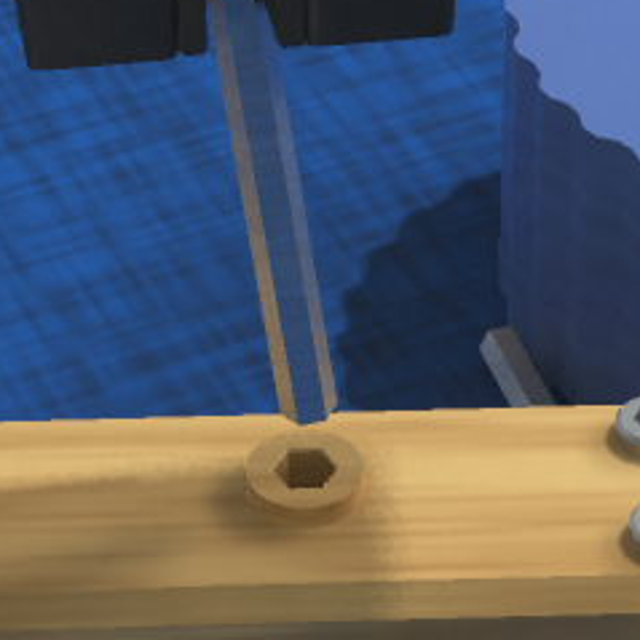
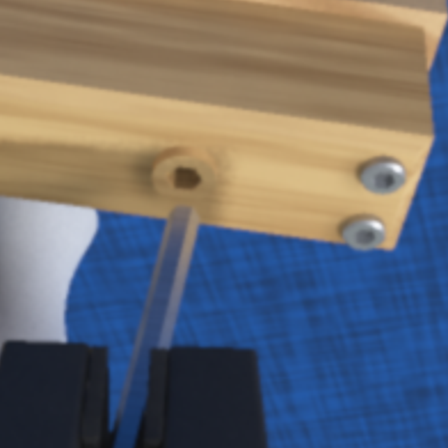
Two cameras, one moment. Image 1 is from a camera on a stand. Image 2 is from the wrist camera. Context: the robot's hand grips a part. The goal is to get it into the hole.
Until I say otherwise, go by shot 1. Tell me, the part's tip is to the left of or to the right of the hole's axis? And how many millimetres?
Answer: right, 0.4 mm

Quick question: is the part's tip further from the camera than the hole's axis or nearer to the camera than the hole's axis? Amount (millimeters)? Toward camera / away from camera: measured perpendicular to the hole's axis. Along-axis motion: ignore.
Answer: nearer, 0.6 mm

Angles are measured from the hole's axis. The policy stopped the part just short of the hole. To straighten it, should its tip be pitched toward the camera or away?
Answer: Its tip should be pitched away from the camera.

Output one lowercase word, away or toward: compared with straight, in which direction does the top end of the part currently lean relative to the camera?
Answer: away

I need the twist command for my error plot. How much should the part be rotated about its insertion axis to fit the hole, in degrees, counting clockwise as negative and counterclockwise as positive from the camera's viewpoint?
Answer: -7°

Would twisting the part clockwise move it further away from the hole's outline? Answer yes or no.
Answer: No
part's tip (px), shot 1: [309, 411]
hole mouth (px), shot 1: [304, 468]
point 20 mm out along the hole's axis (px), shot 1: [299, 250]
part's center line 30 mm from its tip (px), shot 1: [246, 48]
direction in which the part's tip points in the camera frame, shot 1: [0.15, 0.82, 0.55]
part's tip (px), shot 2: [184, 215]
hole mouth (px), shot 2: [184, 179]
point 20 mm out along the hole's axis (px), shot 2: [175, 296]
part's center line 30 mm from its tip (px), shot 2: [141, 386]
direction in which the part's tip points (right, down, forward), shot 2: [0.15, -0.63, 0.76]
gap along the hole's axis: 5.9 mm
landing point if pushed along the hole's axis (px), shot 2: [187, 182]
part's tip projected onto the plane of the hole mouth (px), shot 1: [311, 473]

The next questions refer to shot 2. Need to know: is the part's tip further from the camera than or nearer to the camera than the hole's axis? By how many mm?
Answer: further, 0.6 mm

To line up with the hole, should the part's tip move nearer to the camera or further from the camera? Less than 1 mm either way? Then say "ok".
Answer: ok

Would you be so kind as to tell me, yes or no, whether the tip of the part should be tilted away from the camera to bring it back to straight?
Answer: No

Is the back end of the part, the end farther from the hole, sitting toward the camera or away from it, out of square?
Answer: Toward the camera
